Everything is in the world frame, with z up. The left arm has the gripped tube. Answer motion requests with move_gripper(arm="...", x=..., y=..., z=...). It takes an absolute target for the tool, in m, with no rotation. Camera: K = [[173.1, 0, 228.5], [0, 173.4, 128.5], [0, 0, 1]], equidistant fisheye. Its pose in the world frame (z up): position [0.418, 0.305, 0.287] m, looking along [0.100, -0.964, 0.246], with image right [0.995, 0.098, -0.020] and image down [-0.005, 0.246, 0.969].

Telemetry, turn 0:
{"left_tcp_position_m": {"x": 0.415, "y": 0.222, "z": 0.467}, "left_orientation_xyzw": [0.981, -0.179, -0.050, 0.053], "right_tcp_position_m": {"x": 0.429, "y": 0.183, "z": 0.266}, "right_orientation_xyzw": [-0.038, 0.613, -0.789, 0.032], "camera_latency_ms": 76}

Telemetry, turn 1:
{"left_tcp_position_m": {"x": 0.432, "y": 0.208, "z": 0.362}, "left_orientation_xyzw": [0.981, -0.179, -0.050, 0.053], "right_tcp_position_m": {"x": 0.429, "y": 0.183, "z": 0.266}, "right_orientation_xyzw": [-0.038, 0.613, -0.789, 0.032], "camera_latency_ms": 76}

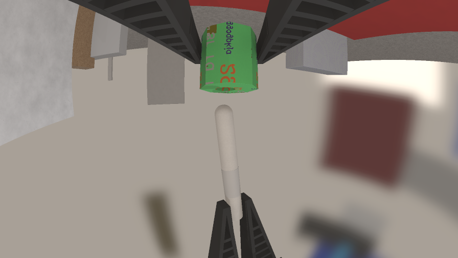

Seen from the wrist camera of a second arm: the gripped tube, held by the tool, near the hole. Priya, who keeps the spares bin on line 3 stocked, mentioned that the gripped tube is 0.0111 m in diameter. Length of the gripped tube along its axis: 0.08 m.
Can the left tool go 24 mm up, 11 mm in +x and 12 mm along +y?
move_gripper(arm="left", x=0.443, y=0.220, z=0.386)
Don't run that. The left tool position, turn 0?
{"x": 0.415, "y": 0.222, "z": 0.467}
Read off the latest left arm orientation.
[0.981, -0.179, -0.050, 0.053]
